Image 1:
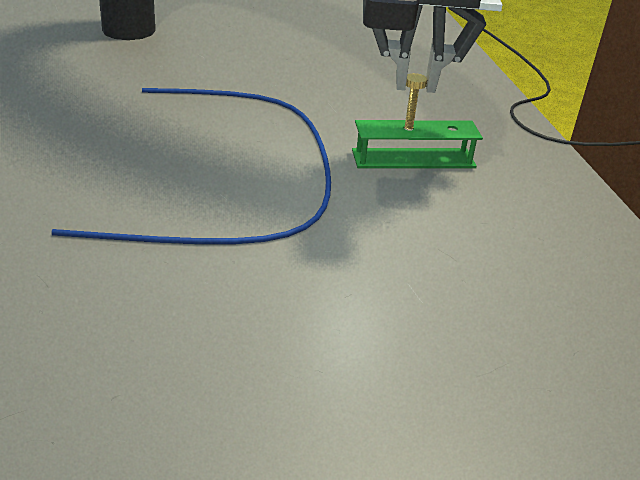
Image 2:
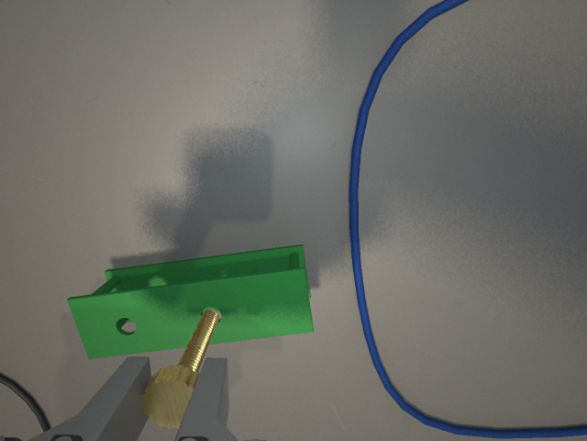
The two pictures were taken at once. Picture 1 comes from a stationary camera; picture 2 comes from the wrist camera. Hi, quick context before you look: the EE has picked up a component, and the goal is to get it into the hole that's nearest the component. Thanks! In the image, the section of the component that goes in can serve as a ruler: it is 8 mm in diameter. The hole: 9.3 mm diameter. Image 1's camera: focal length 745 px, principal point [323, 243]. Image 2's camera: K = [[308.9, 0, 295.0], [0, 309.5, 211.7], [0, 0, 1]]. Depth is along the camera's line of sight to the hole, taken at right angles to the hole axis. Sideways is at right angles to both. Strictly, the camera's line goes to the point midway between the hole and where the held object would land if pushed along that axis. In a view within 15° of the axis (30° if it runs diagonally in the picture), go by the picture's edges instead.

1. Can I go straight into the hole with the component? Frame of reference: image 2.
Yes. It's lined up and straight, so push it straight in.
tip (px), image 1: [408, 127]
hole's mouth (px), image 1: [408, 127]
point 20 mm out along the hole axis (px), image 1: [411, 107]
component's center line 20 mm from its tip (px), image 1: [411, 107]
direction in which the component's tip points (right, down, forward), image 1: [-0.07, 0.80, 0.59]
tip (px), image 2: [211, 316]
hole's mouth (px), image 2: [211, 316]
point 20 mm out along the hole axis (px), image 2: [198, 344]
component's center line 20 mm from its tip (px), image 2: [198, 345]
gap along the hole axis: 0 mm
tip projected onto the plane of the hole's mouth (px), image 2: [211, 316]
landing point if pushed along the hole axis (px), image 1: [408, 127]
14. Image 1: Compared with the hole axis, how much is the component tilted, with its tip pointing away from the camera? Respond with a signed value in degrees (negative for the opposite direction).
0
